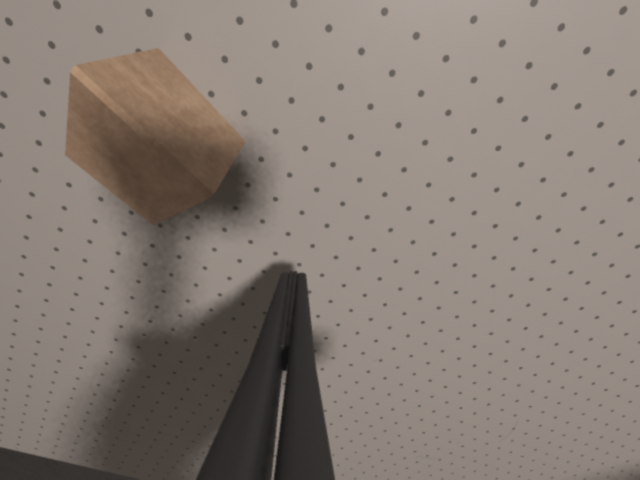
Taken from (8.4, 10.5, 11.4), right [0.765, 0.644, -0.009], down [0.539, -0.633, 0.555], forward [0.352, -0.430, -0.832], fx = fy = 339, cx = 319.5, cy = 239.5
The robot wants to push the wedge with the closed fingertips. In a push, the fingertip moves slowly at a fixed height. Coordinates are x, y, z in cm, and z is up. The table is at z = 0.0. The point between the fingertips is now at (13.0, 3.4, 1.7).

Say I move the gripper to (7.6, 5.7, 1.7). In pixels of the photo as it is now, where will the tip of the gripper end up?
(197, 145)

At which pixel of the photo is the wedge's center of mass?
(152, 147)

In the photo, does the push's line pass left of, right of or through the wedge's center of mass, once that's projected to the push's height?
Right of it

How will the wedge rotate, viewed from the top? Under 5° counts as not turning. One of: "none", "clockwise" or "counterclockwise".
counterclockwise

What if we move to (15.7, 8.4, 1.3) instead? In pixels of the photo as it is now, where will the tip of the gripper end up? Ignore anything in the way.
(444, 232)

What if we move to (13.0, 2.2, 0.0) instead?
(279, 273)
